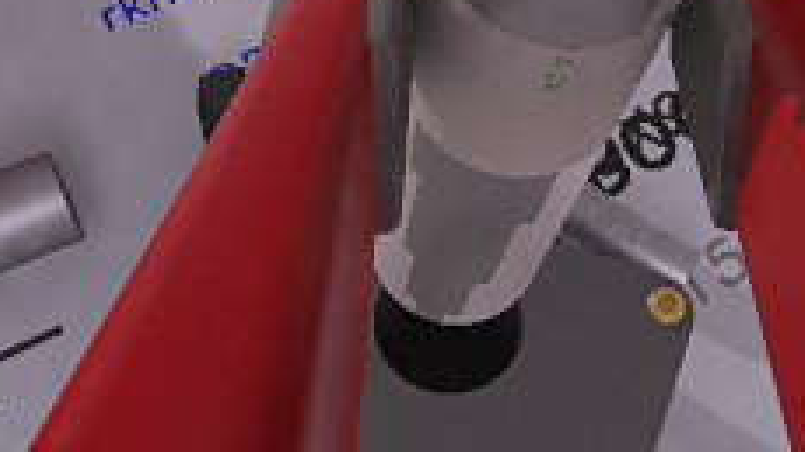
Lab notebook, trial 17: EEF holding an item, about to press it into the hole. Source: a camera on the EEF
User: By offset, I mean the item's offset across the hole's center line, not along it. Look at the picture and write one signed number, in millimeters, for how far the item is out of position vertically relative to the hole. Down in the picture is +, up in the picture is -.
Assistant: -2.4 mm
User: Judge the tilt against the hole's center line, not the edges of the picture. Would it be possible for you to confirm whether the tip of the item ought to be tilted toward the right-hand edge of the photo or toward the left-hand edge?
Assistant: It ought to be tilted toward the right-hand edge.
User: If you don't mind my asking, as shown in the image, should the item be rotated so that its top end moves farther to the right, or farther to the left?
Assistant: Its top end should move 4° farther to the left.
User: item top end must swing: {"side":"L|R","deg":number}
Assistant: {"side":"L","deg":4}
